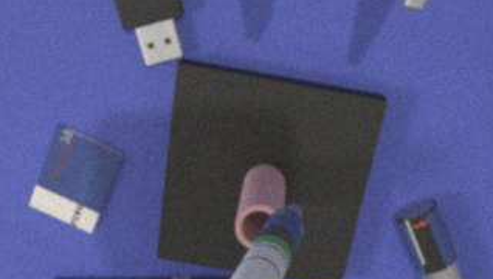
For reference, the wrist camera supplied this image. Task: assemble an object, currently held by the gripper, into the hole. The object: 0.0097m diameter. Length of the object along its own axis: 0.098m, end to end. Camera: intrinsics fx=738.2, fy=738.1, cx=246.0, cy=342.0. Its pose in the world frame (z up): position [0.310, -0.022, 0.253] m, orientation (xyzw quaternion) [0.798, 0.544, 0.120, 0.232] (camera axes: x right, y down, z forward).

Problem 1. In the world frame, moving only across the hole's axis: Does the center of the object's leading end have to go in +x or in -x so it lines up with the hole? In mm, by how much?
+x, 6 mm
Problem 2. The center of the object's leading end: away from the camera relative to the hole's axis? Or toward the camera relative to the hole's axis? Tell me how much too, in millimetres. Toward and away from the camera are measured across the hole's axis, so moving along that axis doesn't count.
toward, 11 mm
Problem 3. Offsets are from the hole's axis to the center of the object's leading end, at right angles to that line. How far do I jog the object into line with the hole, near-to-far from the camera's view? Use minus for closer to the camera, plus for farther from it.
+11 mm
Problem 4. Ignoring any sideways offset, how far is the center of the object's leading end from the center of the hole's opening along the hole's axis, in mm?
8 mm
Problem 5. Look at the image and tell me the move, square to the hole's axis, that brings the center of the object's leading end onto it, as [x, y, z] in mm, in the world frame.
[5.9, -14.5, 0.0]
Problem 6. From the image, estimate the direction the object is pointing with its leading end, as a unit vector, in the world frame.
[0.06, 0.17, -0.98]
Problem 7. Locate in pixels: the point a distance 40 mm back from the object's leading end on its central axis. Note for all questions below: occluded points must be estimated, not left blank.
[267, 260]
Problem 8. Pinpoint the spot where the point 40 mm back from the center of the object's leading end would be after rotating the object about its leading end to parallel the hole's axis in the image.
[299, 261]
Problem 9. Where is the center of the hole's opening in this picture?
[259, 228]
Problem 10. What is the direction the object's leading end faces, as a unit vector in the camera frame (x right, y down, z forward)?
[0.24, -0.49, 0.84]
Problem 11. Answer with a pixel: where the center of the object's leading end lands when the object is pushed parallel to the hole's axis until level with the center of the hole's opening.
[299, 192]
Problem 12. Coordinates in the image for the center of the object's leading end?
[299, 202]
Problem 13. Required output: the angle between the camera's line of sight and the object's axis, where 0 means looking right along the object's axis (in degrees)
22 degrees
